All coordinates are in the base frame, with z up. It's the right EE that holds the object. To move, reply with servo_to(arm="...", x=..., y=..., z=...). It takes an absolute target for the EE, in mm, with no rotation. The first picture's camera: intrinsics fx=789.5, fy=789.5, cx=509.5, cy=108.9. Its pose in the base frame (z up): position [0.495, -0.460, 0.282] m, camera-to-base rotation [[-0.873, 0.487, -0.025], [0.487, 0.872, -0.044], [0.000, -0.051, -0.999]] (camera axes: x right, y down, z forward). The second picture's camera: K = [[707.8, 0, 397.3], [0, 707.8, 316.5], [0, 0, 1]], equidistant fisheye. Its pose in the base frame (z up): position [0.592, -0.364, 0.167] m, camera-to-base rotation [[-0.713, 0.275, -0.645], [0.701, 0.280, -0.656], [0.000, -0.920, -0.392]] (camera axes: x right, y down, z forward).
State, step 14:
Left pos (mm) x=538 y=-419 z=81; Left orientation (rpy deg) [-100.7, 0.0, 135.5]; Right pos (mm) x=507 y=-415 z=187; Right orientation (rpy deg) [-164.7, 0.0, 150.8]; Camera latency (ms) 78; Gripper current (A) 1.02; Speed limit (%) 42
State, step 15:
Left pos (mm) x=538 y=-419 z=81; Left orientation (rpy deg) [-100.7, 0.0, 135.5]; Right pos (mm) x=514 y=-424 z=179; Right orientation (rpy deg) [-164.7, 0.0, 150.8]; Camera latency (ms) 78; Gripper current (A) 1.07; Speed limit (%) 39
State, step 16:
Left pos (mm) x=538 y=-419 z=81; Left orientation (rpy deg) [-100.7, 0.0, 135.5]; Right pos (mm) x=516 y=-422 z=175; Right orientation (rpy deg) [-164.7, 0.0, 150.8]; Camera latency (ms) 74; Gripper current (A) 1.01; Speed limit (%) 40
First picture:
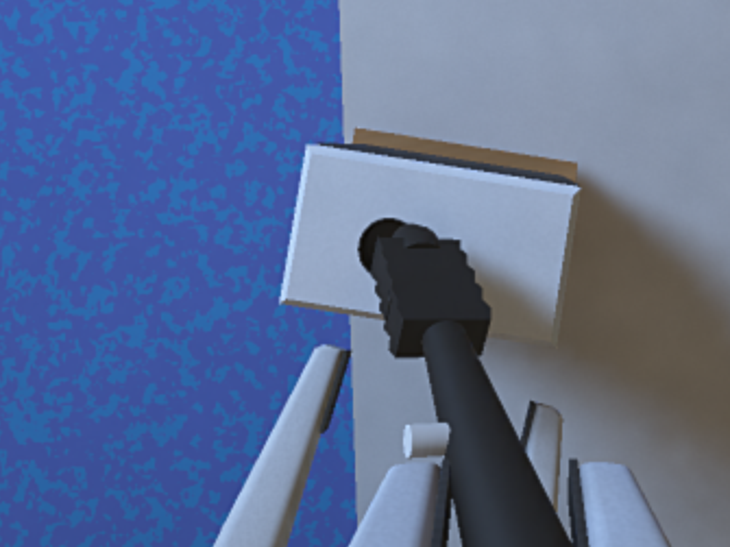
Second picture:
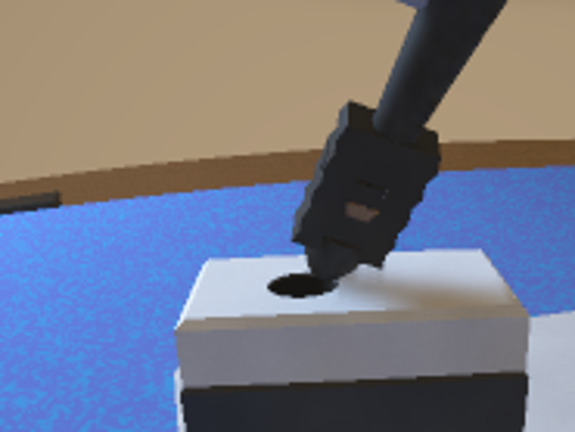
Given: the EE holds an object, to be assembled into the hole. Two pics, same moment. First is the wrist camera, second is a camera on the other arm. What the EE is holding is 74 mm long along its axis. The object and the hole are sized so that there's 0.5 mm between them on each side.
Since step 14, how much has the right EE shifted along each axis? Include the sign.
x=9 y=-7 z=-12
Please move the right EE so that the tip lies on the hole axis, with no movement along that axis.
servo_to(arm="right", x=521, y=-422, z=175)
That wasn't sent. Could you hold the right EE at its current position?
servo_to(arm="right", x=516, y=-422, z=175)
